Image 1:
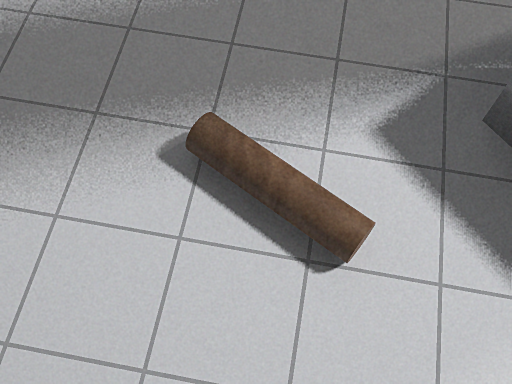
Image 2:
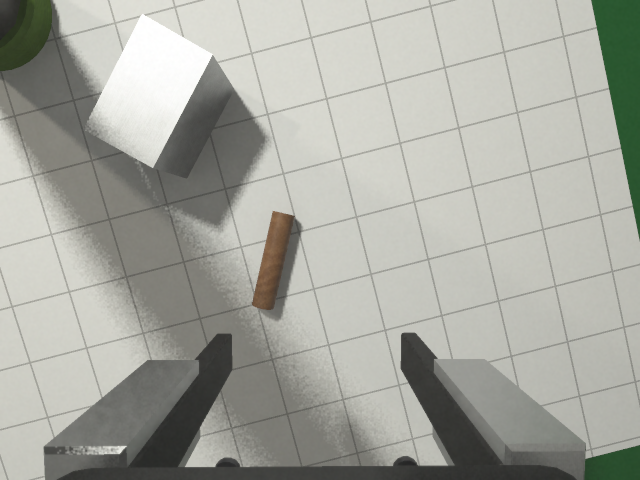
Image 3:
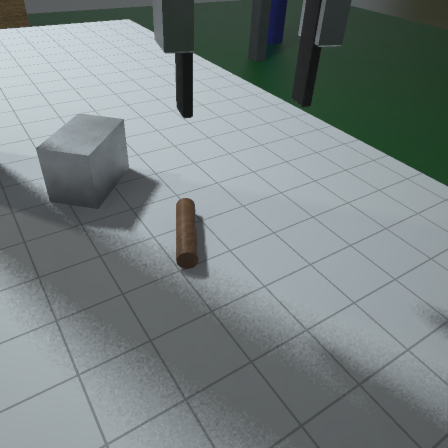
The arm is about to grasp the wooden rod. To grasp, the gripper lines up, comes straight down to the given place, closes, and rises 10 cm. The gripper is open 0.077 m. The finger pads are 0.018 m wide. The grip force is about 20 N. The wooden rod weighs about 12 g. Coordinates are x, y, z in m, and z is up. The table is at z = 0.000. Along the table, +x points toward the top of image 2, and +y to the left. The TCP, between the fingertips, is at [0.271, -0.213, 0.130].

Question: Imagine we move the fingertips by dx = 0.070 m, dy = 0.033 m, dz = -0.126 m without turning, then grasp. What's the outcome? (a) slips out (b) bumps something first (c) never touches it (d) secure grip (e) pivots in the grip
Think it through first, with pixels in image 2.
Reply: Open fingertips: [228, 207] and [323, 207]
Their height above the table: 0.004 m
Way in: clear.
The fingers overlap it by 0.014 m from their tips.
Width at the pads: 0.018 m
Once gripped, the pads press on it about 5° from head-on.
Weight: about 12 g
Center of mass: [273, 260], 0.038 m horizontally from the middle of where it's gripped
The pads can hold that.
Answer: d
